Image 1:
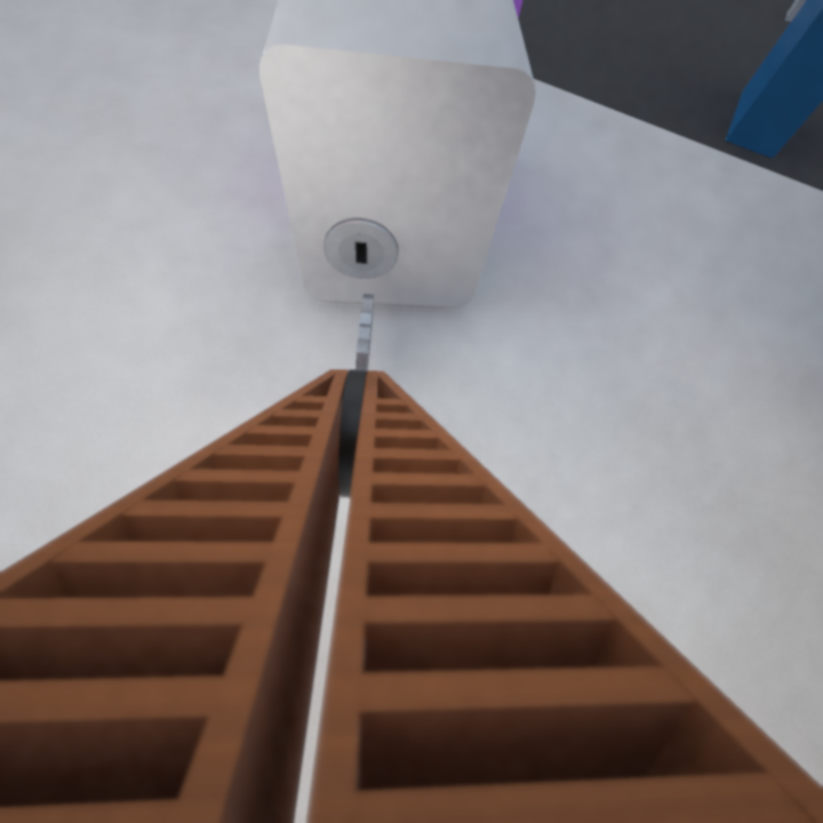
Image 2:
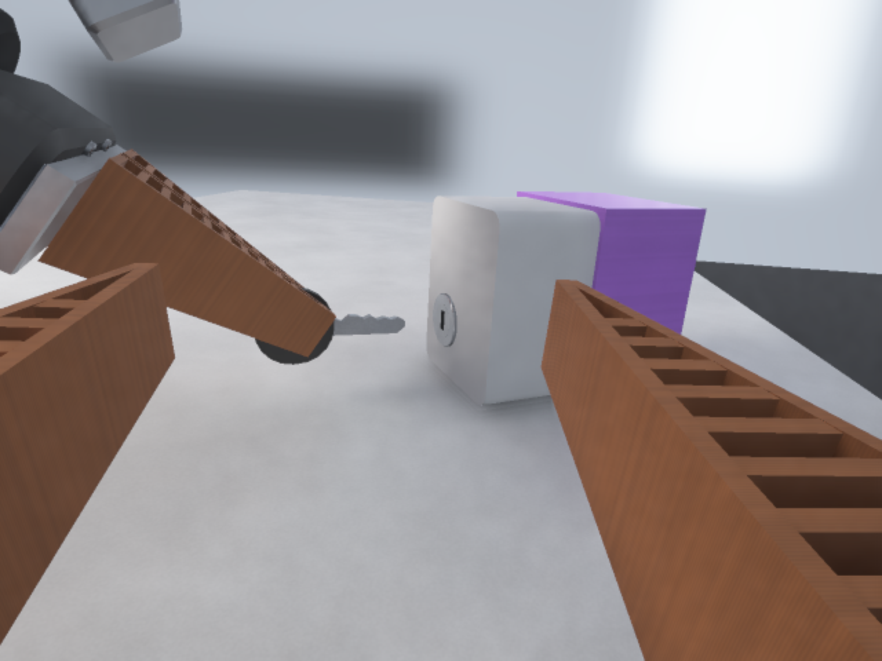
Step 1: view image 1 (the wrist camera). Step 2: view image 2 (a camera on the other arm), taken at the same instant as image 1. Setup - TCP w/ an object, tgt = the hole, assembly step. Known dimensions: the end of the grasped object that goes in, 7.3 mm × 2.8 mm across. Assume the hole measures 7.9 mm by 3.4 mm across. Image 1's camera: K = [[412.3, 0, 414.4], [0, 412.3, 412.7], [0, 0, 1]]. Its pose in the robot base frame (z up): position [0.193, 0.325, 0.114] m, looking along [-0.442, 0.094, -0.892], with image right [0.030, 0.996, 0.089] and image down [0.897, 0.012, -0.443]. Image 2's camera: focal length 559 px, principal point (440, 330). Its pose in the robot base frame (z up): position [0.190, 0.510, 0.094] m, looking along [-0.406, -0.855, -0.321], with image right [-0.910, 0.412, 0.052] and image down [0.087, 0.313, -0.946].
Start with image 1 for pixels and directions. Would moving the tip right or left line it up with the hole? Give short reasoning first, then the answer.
Tip at (368, 296), hole at (361, 253)
Gap along the axis ≈ 17.2 mm
Pushed straight in, it lands at (371, 250)
Its miss has a component of 9.7 px right
Scale that way ≈ 3.52 px/mm
Offset = 9.7 / 3.52 = 2.8 mm
Answer: left
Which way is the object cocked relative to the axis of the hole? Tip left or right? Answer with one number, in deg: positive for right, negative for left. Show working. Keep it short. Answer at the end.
Tip at (368, 296)
50 mm back along its center line: (350, 474)
If it were straight, that would be at (359, 477)
The difference has a component of 8.9 px left
At about 4.77 px/mm, that's 8.9 / 4.77 = 1.9 mm
Its back end leans asin(1.9 / 50) = 2° that way, so its tip points right
Answer: 2
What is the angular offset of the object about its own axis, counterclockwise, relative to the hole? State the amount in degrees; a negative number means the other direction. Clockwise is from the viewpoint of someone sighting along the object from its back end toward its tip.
0
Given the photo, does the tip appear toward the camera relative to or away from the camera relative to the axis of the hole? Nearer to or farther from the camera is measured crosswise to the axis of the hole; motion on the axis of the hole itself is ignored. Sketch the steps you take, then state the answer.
Image 1: tip at (368, 296), hole at (361, 253)
Image 2: tip at (404, 322), hole at (442, 320)
Let g be the gap along the axis, d the offset away from image 1's camera, and s the offset to the right in image 1
s ≈ 2.7 mm
In image 1 it looks 10.7 mm out along the axis: 0.68 g + 0.73 d - 0.01 s = 10.7
In image 2 it looks -0.2 mm across the axis (down is positive): 0.92 d + 0.39 s = -0.2
Solving: g = 17.2 mm, d = -1.4 mm
Answer: toward
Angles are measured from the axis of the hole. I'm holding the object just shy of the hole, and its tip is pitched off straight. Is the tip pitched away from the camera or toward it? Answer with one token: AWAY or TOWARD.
AWAY
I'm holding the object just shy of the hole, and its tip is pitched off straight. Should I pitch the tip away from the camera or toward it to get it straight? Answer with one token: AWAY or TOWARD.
TOWARD
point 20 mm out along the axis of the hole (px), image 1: (357, 307)
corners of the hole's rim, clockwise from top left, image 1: (354, 241), (367, 242), (367, 264), (355, 263)
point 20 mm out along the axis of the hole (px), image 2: (394, 324)
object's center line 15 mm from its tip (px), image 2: (365, 323)
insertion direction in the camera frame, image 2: [0.92, -0.08, 0.39]
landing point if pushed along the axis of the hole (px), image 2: (445, 319)
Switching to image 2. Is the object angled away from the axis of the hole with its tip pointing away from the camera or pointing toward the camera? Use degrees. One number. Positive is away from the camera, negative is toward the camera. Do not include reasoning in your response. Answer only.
-1
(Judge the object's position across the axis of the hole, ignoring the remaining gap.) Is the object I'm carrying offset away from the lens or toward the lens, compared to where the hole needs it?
It's offset toward the lens.
